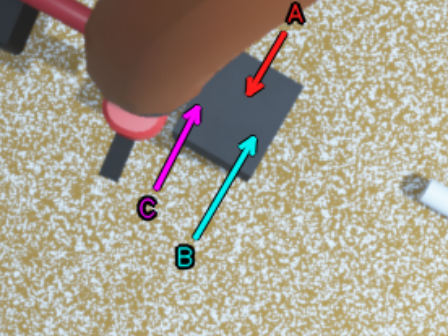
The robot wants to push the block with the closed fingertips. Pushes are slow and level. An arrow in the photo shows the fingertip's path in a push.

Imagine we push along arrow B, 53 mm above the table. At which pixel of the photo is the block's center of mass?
[236, 113]

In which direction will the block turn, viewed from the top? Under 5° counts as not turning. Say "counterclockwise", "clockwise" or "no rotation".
counterclockwise
